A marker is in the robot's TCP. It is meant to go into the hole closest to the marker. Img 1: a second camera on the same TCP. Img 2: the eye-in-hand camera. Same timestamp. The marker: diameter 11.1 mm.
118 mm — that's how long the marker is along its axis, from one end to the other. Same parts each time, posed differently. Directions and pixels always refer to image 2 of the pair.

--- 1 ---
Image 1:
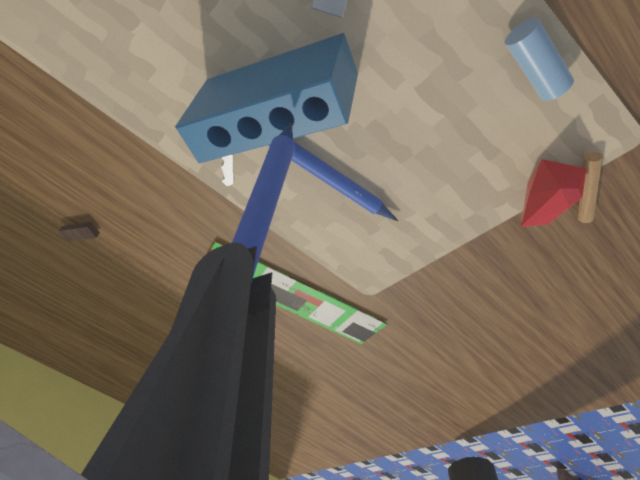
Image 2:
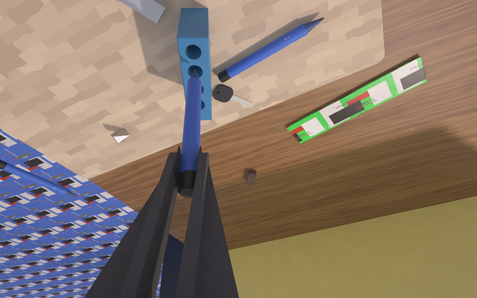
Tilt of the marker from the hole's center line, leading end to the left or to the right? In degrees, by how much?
0°
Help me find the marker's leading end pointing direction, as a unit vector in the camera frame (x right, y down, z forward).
[-0.07, -0.75, 0.65]

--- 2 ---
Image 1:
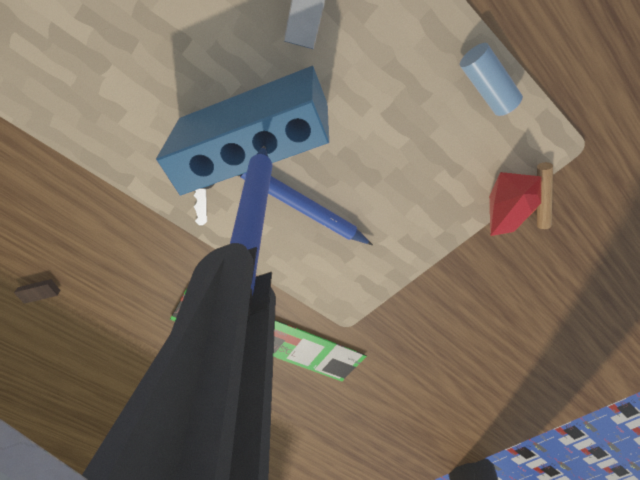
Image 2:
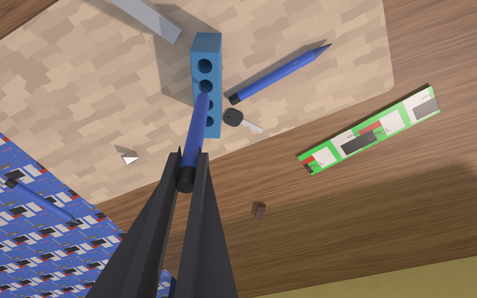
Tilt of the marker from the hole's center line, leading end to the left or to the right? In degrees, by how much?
0°
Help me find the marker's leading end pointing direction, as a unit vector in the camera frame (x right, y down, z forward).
[-0.01, -0.62, 0.79]
